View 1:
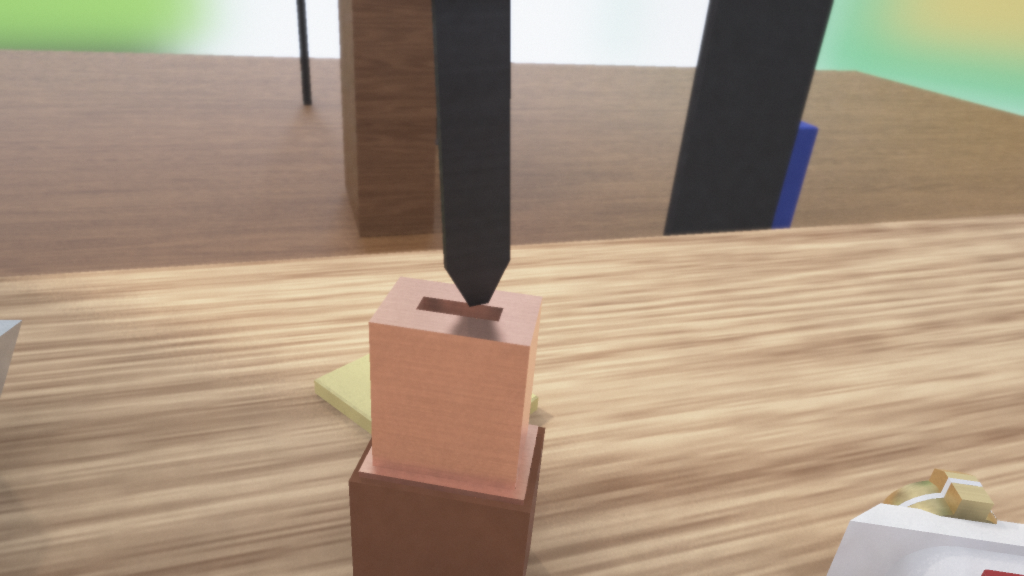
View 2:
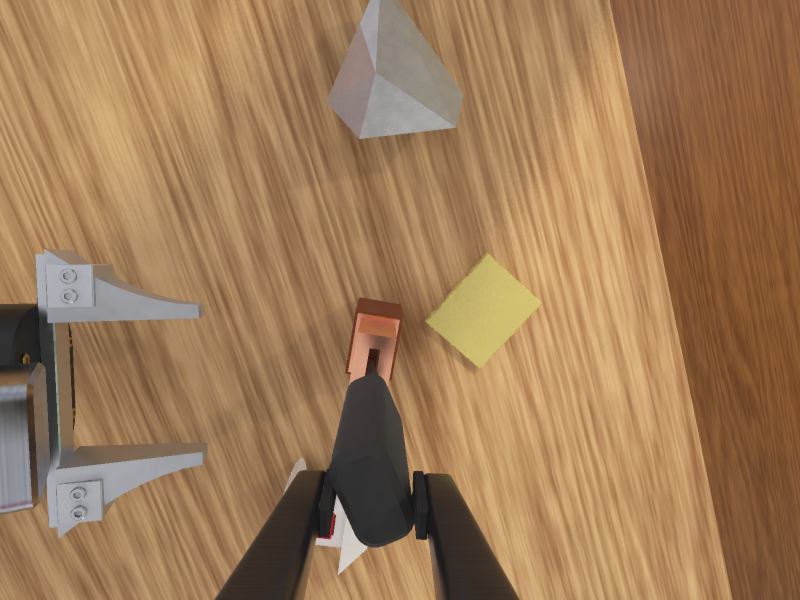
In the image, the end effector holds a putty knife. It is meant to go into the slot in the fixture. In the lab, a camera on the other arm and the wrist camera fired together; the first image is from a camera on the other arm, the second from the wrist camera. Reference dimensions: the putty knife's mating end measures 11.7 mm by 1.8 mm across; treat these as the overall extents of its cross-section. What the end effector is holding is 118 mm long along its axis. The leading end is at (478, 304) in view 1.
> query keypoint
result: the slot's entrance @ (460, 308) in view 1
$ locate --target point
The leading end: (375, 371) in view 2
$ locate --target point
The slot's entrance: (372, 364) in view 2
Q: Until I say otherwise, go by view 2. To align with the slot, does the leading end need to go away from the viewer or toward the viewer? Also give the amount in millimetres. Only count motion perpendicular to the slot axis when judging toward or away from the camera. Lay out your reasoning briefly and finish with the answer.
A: View 2: leading end at (375, 371), slot at (372, 364)
View 1: leading end at (478, 304), slot at (460, 308)
Let g be the gap along the axis, d the offset away from view 2's camera, and s the offset to the right in view 2
s ≈ 1.8 mm
In view 2 it looks 3.0 mm out along the axis: 0.3 g + 0.96 d - 0.01 s = 3.0
In view 1 it looks 1.0 mm out along the axis: 0.87 g - 0.05 d + 0.49 s = 1.0
Solving: g = 0.3 mm, d = 3.0 mm
Answer: 3.0 mm toward

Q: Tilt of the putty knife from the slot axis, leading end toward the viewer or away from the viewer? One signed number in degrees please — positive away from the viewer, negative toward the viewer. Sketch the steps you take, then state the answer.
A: If it were straight, the putty knife would be seen about 18° from end-on
It's seen about 14° from end-on
Its rear end leans 18 - 14 = 4° toward the viewer, so its leading end points away from the viewer
Answer: 4

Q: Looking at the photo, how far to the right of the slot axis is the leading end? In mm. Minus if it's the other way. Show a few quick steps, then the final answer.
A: Leading end at (375, 371), slot at (372, 364)
Gap along the axis ≈ 0.3 mm
Pushed straight in, it lands at (375, 371)
Its miss has a component of 4.0 px to the right
Scale that way ≈ 2.21 px/mm
Offset = 4.0 / 2.21 = 1.8 mm
Answer: 1.8

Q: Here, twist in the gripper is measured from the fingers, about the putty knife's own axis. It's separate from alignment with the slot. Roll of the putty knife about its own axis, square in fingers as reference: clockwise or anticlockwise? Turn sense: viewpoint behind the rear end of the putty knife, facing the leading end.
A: Anticlockwise

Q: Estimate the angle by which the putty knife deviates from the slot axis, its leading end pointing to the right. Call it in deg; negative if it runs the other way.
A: 0

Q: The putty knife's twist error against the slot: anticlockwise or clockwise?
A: The twist error is anticlockwise.

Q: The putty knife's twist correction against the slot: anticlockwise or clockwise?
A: The twist correction is clockwise.
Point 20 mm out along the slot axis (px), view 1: (465, 202)
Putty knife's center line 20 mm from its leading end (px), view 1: (476, 198)
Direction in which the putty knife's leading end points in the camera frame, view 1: [0.00, 0.89, 0.46]
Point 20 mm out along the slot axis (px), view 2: (371, 379)
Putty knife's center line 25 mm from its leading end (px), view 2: (375, 386)
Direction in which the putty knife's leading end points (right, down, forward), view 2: [-0.04, -0.10, 0.99]
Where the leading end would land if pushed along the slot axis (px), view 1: (478, 305)
